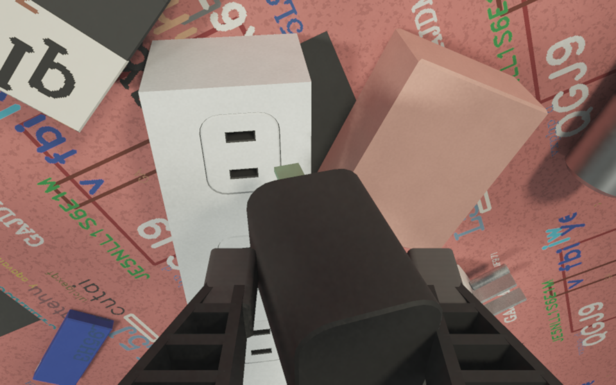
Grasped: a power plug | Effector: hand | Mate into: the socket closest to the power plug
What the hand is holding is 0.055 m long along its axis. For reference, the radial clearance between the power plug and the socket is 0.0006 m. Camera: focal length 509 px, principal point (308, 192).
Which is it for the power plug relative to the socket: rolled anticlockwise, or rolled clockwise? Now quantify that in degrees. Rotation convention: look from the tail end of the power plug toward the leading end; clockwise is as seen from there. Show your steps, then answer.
Across its leading end, its midline runs from (274, 188) to (298, 184)
Matched to the socket, that would run from (274, 188) to (298, 184)
So it's rolled about 0°
Answer: 0°

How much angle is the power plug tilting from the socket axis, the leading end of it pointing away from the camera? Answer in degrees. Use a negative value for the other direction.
0

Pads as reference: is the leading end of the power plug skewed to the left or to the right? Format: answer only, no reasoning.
Left

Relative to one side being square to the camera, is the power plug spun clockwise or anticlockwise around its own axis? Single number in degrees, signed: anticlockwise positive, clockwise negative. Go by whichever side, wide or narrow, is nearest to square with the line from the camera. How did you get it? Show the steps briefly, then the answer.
Across its leading end, its midline runs from (274, 188) to (298, 184)
Square to the camera, that would run from (275, 191) to (297, 181)
So it's rolled about 17° clockwise
Answer: -17

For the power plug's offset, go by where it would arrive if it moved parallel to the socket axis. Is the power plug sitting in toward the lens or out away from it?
in

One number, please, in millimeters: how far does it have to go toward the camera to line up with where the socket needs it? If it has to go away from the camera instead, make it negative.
-2.0 mm
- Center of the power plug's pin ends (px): (286, 186)
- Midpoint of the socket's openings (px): (242, 155)
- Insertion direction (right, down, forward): [-0.13, -0.62, 0.77]
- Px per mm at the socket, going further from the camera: 2.9
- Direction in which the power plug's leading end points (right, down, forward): [-0.29, -0.60, 0.74]
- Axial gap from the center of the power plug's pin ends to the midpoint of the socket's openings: 18.8 mm
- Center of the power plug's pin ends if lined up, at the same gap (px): (244, 197)
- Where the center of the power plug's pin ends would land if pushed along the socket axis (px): (280, 145)
